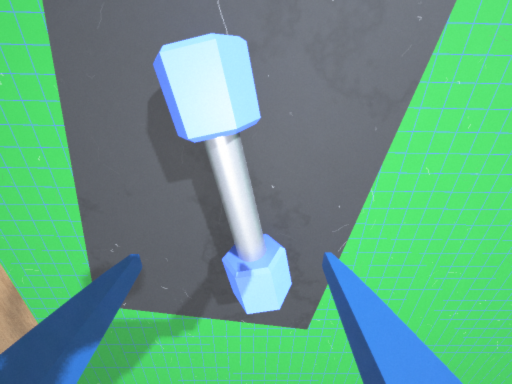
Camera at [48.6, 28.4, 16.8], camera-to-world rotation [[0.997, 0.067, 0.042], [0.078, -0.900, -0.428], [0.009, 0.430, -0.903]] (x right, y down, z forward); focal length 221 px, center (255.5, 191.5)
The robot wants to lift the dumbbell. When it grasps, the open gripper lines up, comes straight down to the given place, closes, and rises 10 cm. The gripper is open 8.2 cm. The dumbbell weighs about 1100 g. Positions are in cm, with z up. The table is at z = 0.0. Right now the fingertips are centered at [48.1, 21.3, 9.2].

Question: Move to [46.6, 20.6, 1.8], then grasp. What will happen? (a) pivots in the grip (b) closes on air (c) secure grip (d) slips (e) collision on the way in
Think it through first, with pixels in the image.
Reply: Open fingertips: [165, 197] and [273, 196]
Their height above the table: 1.8 cm
Way in: clear.
The fingers overlap it by 1.8 cm from their tips.
Width at the pads: 2.5 cm
Once gripped, the pads press on it about 10° from head-on.
Weight: about 1100 g
Center of mass: [238, 199], 0.1 cm horizontally from the middle of where it's gripped
The pads can hold that.
Answer: c

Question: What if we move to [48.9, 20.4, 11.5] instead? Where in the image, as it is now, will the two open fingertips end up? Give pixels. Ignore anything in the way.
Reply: [135, 323] and [355, 321]

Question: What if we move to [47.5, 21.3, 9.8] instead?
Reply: [117, 269] and [311, 268]

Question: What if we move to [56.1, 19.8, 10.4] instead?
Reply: [316, 315] and [499, 313]

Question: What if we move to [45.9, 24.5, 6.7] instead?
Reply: [107, 170] and [276, 169]

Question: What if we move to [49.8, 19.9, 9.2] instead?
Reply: [179, 284] and [350, 283]

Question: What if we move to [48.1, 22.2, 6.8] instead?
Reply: [159, 214] and [313, 213]

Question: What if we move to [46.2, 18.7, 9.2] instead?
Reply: [107, 298] and [273, 296]

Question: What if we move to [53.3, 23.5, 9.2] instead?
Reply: [258, 225] and [454, 224]
